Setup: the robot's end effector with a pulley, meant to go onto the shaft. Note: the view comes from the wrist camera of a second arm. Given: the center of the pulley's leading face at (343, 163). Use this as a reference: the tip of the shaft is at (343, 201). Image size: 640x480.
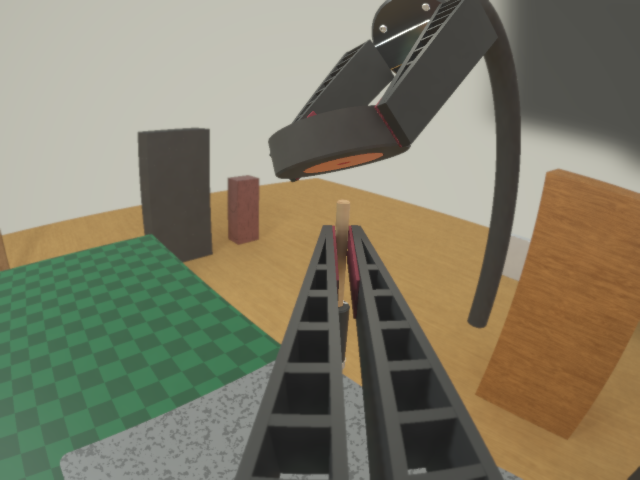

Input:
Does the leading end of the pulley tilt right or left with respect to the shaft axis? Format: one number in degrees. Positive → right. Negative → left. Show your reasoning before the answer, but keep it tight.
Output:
Leading end at (343, 163)
10 mm back along its center line: (337, 138)
If it were straight, that would be at (345, 137)
The difference has a component of 7.1 px left
At about 2.66 px/mm, that's 7.1 / 2.66 = 2.7 mm
Its rear end leans asin(2.7 / 10) = 16° that way, so its leading end points right
Answer: 16

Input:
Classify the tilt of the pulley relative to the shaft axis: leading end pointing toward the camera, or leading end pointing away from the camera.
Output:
toward

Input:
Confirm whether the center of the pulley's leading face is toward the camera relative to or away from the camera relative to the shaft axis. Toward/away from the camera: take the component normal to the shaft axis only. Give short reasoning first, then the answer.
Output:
Leading end at (343, 163), shaft at (343, 201)
Gap along the axis ≈ 14.0 mm
Pushed straight on, it lands at (341, 199)
Its miss has a component of 1.8 px away from the camera
Scale that way ≈ 0.63 px/mm
Offset = 1.8 / 0.63 = 2.9 mm
Answer: away
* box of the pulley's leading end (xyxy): [275, 145, 411, 179]
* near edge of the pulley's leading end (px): (338, 154)
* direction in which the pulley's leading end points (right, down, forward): [0.22, 0.97, 0.09]
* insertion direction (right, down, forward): [-0.03, 0.93, 0.35]
